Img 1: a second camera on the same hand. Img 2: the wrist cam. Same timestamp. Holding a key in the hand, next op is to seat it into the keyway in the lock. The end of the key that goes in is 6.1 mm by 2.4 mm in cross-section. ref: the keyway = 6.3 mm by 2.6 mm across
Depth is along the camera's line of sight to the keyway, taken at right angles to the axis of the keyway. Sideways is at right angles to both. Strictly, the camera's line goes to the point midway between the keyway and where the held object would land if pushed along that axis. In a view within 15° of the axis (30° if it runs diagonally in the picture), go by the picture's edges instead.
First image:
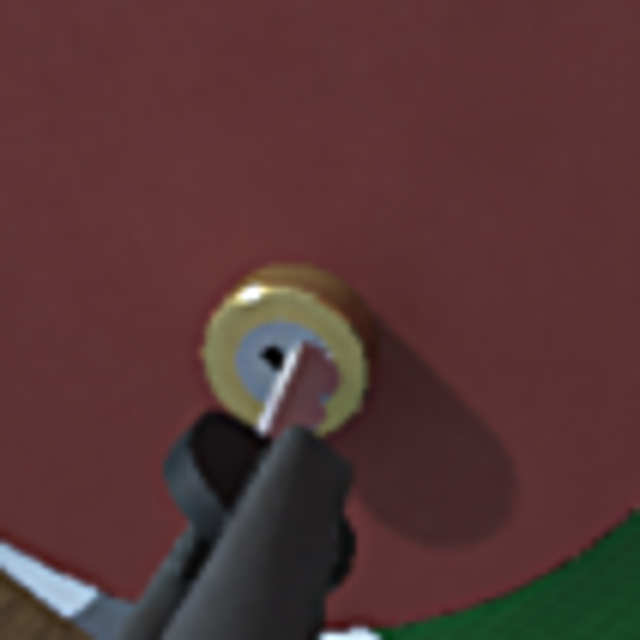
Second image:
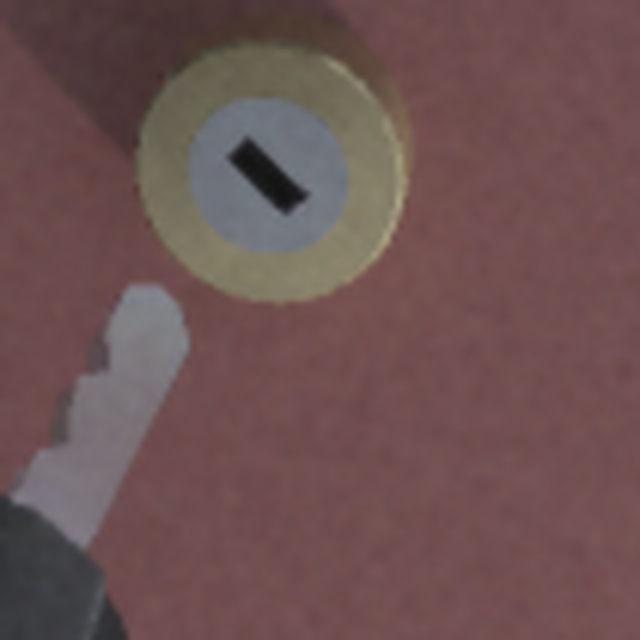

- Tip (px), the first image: x=319, y=357
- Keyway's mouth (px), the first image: x=285, y=366
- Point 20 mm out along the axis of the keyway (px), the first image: x=246, y=440
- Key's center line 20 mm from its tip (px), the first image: x=295, y=420
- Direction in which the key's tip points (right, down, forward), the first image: [-0.06, -0.43, 0.90]
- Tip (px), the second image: x=158, y=305
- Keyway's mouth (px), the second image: x=267, y=176
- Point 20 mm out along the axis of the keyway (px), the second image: x=229, y=275
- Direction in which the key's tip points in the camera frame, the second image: [0.13, -0.57, 0.81]
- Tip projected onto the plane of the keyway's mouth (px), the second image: x=182, y=252
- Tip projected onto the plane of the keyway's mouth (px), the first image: x=337, y=321
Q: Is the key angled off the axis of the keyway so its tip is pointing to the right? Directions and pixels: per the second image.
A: Yes
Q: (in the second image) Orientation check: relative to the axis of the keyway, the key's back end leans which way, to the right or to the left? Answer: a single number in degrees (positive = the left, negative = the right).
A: +3
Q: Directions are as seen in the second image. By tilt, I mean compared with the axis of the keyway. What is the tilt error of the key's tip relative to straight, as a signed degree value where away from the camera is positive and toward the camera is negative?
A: -7°
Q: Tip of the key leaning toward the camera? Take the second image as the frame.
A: Yes
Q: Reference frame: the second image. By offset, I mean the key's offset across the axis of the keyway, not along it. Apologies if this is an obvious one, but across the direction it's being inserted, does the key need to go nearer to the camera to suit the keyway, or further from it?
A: nearer
